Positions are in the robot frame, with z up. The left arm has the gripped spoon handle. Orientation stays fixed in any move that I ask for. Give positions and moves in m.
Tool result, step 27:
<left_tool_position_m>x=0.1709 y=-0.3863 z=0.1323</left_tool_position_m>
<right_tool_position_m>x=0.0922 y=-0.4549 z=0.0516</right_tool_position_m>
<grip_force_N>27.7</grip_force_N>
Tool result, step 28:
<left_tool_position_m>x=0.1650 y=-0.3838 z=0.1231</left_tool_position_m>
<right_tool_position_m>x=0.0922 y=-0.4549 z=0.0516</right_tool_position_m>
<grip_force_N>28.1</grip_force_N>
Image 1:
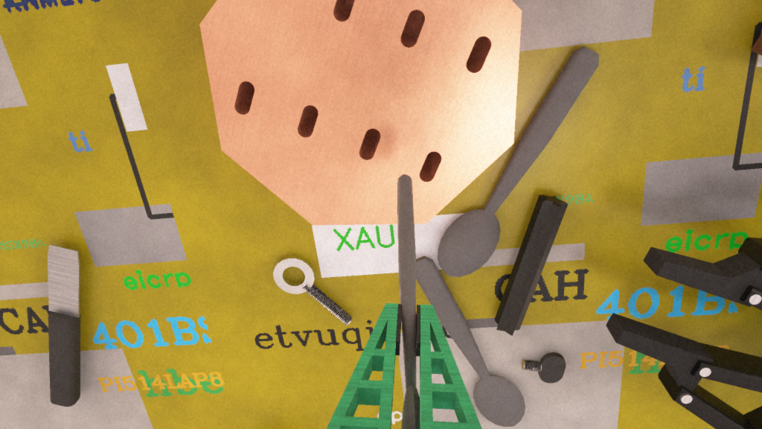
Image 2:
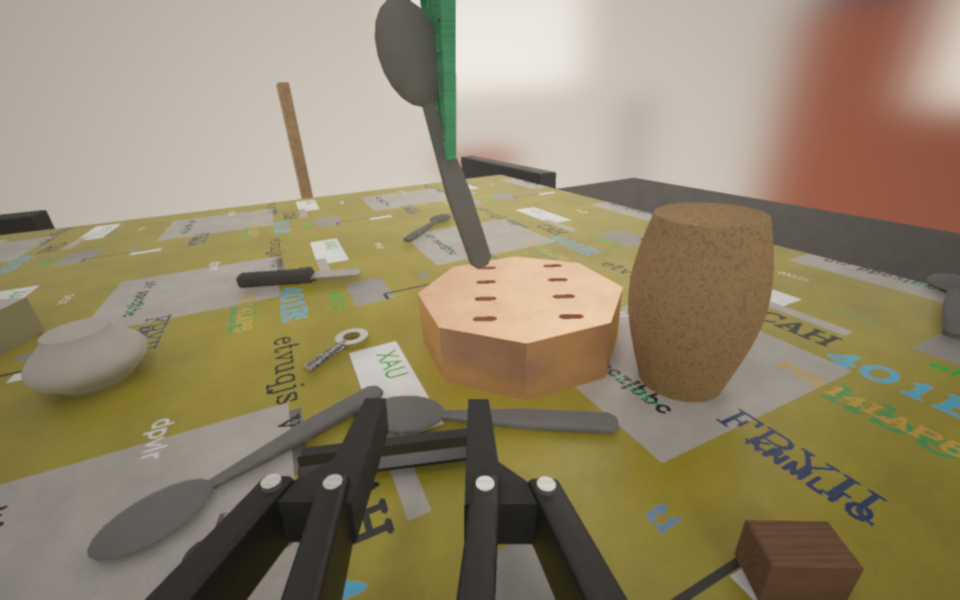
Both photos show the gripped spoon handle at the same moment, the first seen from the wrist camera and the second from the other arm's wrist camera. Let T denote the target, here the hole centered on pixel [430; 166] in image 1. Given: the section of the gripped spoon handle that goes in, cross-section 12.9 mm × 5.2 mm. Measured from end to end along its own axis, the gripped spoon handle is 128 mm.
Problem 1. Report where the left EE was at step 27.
x=0.1709 y=-0.3863 z=0.1323
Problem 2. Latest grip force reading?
28.1 N
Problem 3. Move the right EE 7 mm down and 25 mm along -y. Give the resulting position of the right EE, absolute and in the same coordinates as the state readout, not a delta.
x=0.0922 y=-0.4799 z=0.0446
